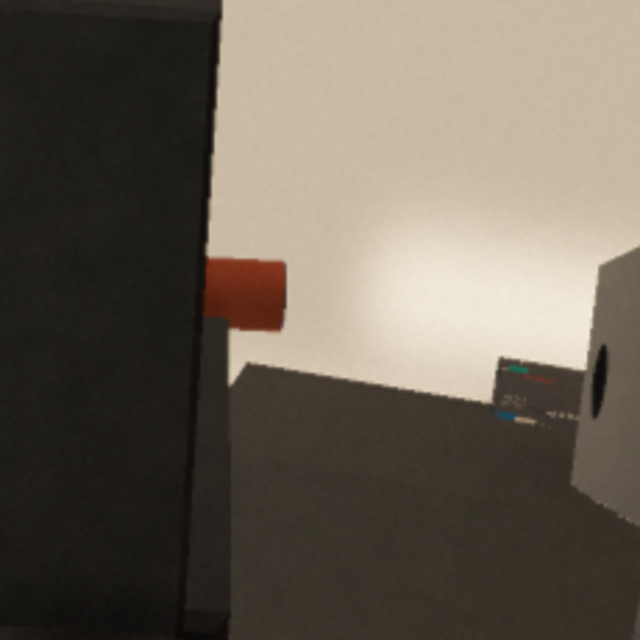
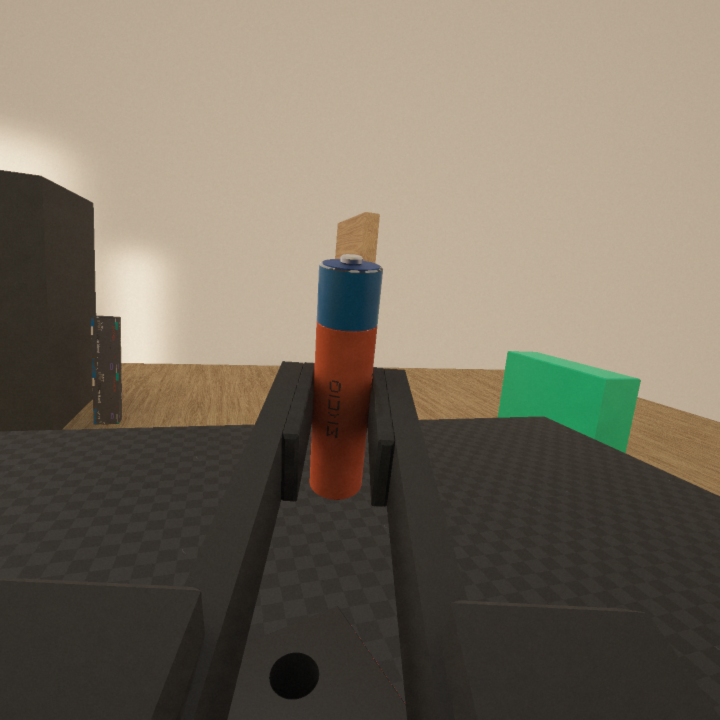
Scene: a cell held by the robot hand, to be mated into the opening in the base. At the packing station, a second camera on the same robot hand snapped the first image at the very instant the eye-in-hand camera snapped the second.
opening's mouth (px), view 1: (599, 381)
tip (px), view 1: (284, 296)
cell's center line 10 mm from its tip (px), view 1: (215, 292)
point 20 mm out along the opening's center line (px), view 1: (458, 358)
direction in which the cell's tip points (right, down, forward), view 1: [1.00, 0.06, 0.05]
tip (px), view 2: (335, 483)
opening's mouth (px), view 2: (294, 674)
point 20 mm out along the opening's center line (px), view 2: (300, 595)
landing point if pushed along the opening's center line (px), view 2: (319, 676)
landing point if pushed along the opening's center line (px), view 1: (607, 348)
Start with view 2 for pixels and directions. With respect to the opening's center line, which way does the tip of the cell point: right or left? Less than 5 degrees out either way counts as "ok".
ok
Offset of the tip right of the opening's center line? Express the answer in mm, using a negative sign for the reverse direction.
6
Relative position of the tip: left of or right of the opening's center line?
right
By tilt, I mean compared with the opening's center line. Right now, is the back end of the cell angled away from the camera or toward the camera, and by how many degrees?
Toward the camera, 12 degrees
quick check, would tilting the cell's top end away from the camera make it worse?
no
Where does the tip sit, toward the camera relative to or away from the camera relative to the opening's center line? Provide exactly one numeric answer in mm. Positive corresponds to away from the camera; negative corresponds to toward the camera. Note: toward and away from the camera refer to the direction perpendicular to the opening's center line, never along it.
0
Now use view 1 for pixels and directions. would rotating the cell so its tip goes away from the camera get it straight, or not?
no
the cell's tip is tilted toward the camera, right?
no
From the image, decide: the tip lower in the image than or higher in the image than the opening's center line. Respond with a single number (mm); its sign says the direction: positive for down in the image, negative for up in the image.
-5
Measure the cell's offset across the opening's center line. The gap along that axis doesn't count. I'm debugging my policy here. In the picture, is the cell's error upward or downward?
Upward
